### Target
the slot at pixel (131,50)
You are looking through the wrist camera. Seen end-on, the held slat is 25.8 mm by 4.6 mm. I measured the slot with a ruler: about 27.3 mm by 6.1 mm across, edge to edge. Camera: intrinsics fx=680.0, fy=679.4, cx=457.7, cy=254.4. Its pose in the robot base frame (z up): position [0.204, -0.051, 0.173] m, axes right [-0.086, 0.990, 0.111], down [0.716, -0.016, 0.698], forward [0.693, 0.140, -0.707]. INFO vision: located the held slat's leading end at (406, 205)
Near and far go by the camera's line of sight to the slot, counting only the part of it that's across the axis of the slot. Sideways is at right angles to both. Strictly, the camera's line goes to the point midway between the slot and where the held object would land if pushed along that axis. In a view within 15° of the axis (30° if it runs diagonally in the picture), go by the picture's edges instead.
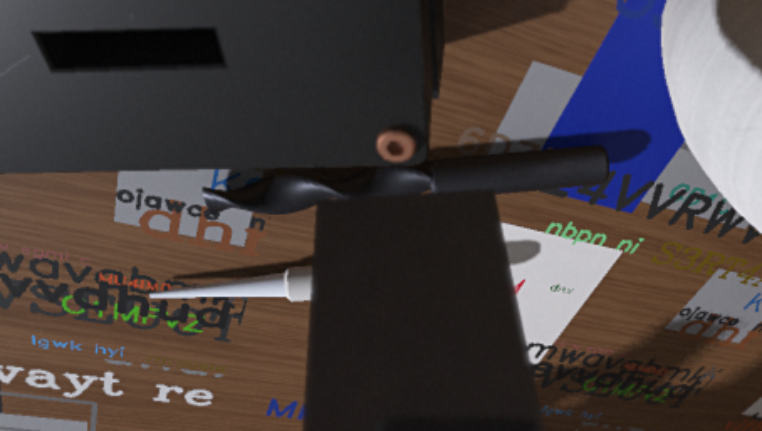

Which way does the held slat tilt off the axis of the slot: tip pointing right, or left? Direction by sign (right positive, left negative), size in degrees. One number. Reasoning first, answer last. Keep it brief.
Tip at (406, 205)
30 mm back along its center line: (419, 376)
If it were straight, that would be at (393, 372)
The difference has a component of 25.8 px right
At about 8.15 px/mm, that's 25.8 / 8.15 = 3.2 mm
Its rear end leans asin(3.2 / 30) = 6° that way, so its tip points left
Answer: -6

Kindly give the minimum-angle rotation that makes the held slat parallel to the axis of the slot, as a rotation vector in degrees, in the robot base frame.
[6, -1, 0]

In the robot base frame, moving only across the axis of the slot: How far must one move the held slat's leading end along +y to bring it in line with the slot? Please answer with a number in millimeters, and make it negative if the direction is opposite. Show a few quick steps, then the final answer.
Move right ≈ -44.5 mm, along [0.36, 0.93, 0.10]
Move farther from the camera ≈ 6.0 mm, along [0.93, -0.36, -0.05]
y: -44.5 × 0.93 + 6.0 × -0.36 = -43.5 mm
Answer: -43.5

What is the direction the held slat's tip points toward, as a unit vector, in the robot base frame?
[-0.04, 0.01, -1.00]

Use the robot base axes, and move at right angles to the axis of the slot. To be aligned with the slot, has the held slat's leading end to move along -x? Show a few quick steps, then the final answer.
Move right ≈ -44.5 mm, along [0.36, 0.93, 0.10]
Move farther from the camera ≈ 6.0 mm, along [0.93, -0.36, -0.05]
x: -44.5 × 0.36 + 6.0 × 0.93 = -10.4 mm
Answer: Yes

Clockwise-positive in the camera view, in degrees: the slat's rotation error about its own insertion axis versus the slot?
2°

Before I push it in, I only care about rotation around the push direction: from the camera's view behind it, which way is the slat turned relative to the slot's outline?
Clockwise

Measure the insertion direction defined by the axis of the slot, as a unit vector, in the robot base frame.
[-0.01, 0.11, -0.99]

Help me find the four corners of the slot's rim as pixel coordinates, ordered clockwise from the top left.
(35, 34), (214, 29), (225, 66), (53, 70)

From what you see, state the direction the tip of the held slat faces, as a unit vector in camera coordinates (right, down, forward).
[-0.10, -0.72, 0.68]

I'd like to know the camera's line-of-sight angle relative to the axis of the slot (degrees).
37

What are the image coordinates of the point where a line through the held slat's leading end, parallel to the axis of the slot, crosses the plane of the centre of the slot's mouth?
(413, 128)
